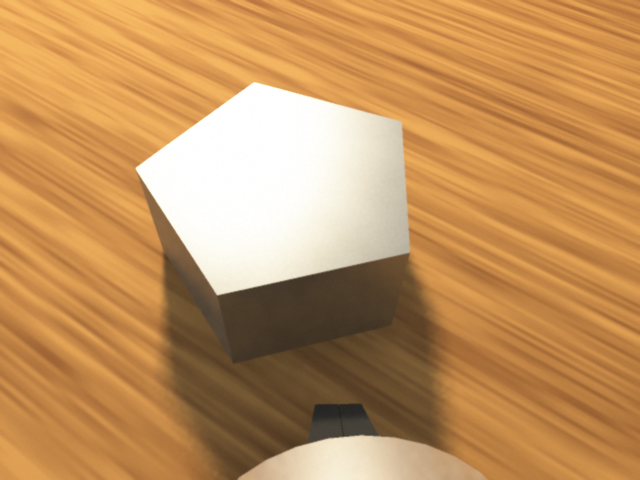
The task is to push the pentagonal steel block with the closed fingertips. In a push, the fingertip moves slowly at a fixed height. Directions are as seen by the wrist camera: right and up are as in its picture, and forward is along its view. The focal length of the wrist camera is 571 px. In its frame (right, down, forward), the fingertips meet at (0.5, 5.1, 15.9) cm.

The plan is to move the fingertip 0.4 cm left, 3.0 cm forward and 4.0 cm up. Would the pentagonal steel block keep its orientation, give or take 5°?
No
